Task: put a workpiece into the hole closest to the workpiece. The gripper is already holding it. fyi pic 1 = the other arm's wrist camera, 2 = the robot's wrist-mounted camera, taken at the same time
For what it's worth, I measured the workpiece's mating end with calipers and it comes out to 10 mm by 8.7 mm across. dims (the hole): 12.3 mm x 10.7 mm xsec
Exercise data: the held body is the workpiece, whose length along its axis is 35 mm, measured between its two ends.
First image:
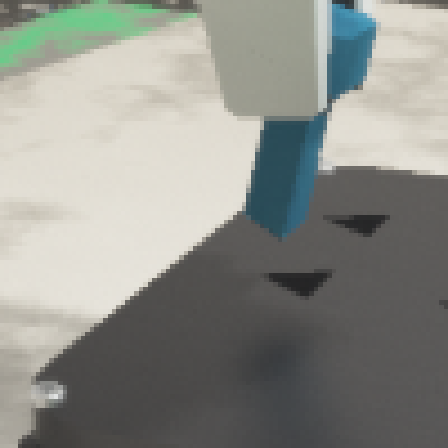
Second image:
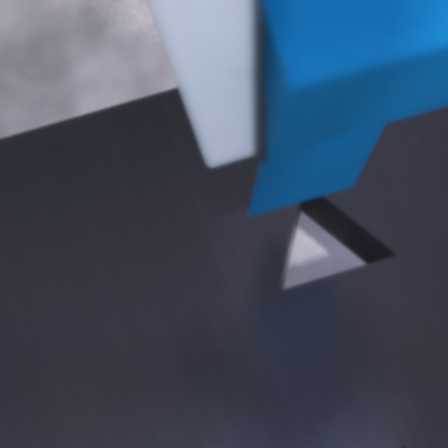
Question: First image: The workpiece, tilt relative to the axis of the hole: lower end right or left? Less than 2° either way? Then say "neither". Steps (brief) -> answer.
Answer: Lower end at (276, 226)
10 mm back along its center line: (289, 167)
If it were straight, that would be at (276, 164)
The difference has a component of 12.9 px right
At about 6.56 px/mm, that's 12.9 / 6.56 = 2.0 mm
Its tail end leans asin(2.0 / 10) = 12° that way, so its lower end points left
Final answer: left
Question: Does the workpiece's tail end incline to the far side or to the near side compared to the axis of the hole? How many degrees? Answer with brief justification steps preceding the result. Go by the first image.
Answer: If it were straight, the workpiece would be seen about 70° from end-on
It's seen about 68° from end-on
Its tail end leans 70 - 68 = 2° to the near side, so its lower end points to the far side
Final answer: near side, 2°
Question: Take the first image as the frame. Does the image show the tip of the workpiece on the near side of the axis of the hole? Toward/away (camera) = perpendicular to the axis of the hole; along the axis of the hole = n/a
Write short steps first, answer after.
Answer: The first image: lower end at (276, 226), hole at (300, 281)
The second image: lower end at (289, 173), hole at (326, 241)
Let g be the gap along the axis, d the offset away from the first image's camera, and s the offset to the right in the first image
s ≈ -3.8 mm
In the first image it looks 8.3 mm out along the axis: 0.93 g + 0.37 d = 8.3
In the second image it looks -4.3 mm across the axis (right is positive): 0.67 d + 0.75 s = -4.3
Solving: g = 9.8 mm, d = -2.2 mm
Final answer: yes
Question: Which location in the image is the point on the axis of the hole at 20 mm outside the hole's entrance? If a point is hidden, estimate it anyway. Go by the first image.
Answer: (301, 159)
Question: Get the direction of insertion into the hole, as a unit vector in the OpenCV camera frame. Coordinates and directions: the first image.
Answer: [-0.01, 0.98, 0.21]
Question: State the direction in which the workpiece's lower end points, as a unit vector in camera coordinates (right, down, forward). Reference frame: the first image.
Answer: [-0.21, 0.94, 0.25]
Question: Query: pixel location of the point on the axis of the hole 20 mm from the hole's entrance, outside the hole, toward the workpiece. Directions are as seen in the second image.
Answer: (345, 121)
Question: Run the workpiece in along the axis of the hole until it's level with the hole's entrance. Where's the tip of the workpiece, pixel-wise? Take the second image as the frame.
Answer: (285, 227)
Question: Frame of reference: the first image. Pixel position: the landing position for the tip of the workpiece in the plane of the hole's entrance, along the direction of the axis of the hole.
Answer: (275, 286)
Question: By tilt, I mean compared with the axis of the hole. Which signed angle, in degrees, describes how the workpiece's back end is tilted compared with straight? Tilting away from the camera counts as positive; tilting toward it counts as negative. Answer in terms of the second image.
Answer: -10°
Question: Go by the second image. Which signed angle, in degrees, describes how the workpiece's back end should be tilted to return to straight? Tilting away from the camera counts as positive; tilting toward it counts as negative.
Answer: +10°
